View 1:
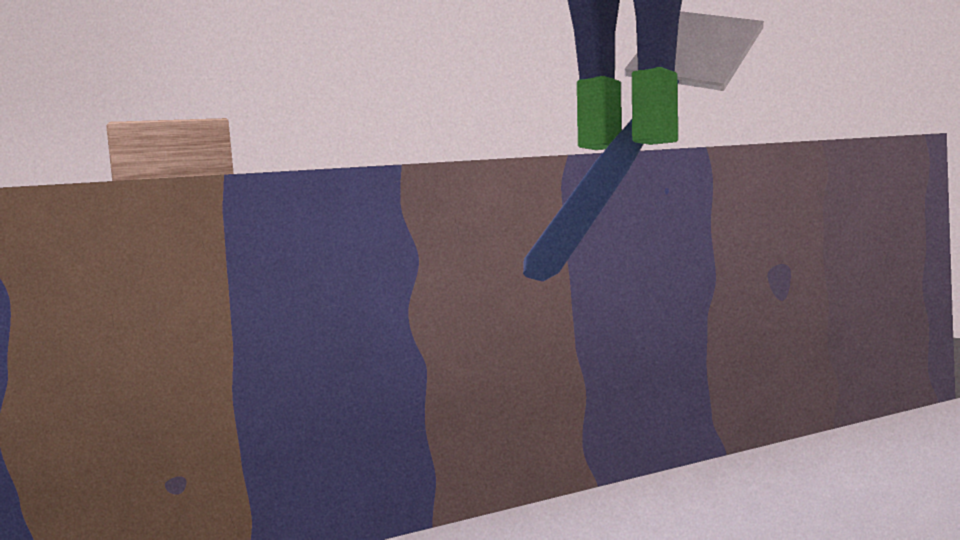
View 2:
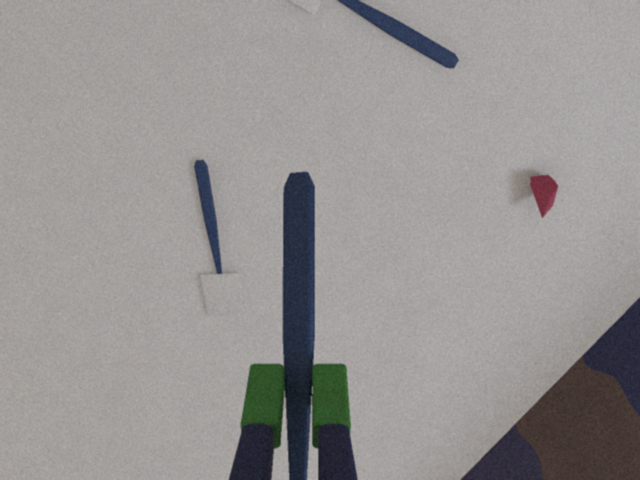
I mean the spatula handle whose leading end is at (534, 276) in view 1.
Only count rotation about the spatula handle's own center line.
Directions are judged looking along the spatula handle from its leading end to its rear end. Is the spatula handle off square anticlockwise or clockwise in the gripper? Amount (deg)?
18° clockwise
